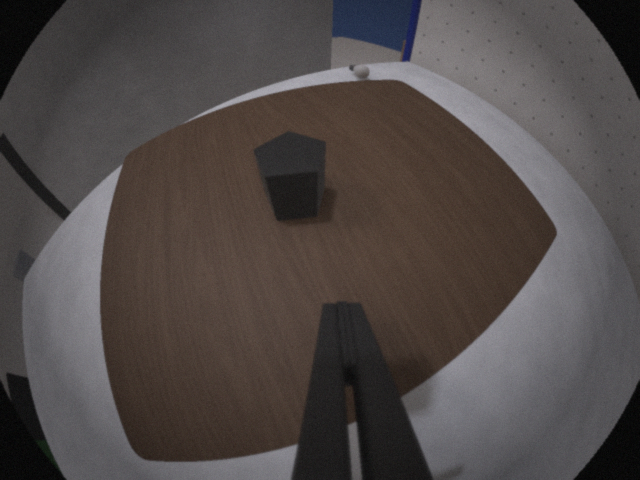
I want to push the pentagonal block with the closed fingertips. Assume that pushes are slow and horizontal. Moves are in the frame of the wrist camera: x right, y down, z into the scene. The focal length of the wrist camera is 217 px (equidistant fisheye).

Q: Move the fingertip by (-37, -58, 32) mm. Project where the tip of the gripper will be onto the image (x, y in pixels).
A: (273, 198)

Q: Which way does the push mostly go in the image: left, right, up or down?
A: up

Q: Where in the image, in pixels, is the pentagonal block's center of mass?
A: (292, 177)

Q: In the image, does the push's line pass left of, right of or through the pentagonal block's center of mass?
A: Left of it

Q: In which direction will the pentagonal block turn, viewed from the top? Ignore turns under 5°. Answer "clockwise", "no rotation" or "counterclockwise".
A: clockwise

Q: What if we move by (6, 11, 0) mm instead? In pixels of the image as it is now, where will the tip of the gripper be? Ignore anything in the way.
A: (352, 335)
